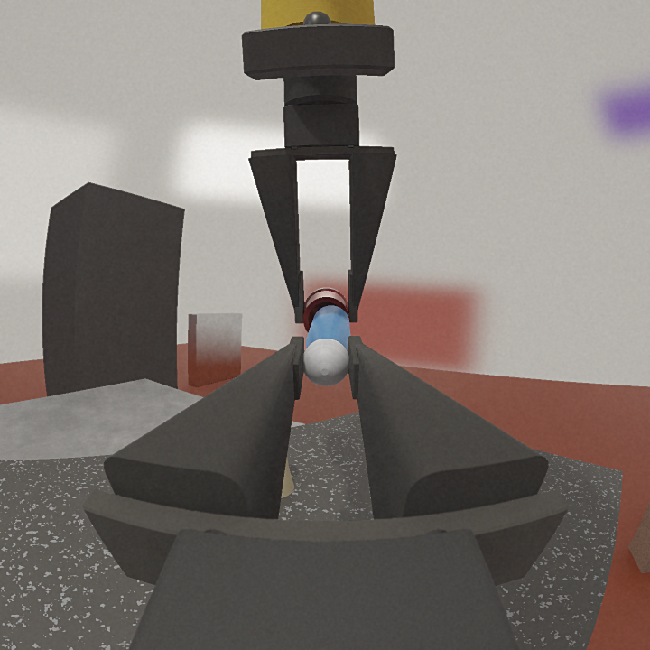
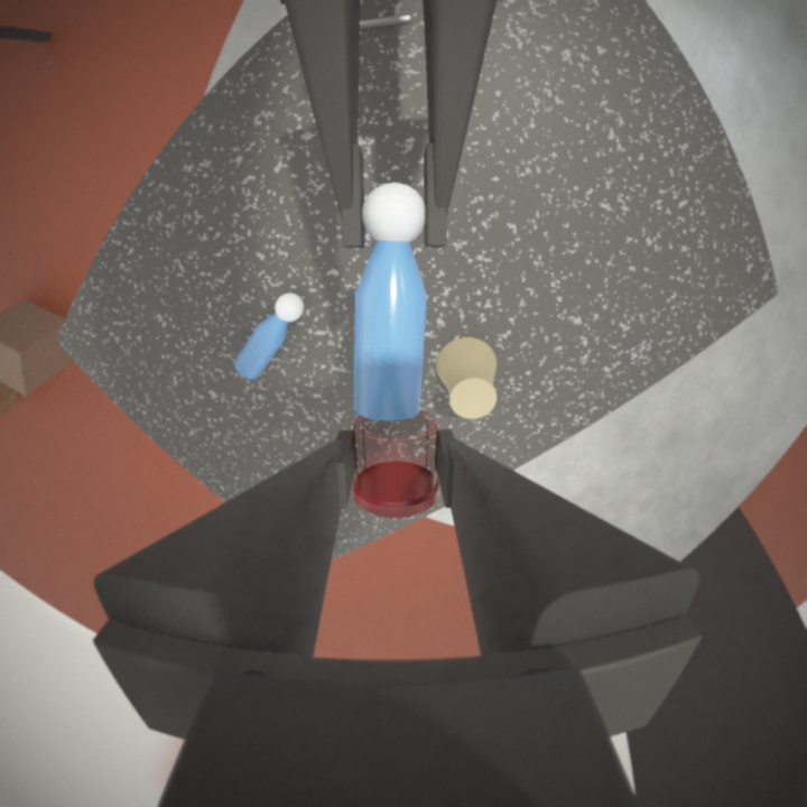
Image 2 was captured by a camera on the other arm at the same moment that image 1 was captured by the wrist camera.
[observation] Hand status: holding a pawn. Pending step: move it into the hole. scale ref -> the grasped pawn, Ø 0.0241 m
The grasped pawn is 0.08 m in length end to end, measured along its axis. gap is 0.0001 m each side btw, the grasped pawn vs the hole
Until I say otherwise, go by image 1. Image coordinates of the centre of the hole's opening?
(326, 319)

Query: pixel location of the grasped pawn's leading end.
(331, 323)

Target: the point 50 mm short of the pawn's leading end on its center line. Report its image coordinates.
(327, 348)

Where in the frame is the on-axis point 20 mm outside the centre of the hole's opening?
(326, 328)

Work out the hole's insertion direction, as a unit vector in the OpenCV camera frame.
[0.03, -0.27, 0.96]

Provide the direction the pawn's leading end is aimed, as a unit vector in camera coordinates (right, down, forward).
[0.08, -0.26, 0.96]

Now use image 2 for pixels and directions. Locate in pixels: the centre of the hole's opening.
(395, 421)

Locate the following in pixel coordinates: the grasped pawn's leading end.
(386, 409)

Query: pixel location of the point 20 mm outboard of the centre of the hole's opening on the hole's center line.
(394, 369)

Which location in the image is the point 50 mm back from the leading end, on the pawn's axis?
(391, 270)

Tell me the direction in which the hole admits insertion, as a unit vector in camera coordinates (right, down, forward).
[0.01, 0.94, 0.35]

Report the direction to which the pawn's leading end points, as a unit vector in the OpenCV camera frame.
[-0.04, 0.93, 0.36]

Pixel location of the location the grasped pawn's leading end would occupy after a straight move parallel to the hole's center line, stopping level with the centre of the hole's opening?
(386, 420)

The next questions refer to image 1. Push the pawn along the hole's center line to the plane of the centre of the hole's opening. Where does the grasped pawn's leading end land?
(331, 321)

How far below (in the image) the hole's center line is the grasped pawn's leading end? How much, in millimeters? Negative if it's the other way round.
1.1

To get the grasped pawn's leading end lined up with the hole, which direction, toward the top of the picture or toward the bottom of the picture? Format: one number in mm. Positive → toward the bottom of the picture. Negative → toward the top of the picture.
-1.1

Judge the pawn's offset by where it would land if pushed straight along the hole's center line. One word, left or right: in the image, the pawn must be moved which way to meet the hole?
left

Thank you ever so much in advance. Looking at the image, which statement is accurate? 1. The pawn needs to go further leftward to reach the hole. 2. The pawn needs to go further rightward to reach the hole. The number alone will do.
1

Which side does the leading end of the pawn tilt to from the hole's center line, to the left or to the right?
Right
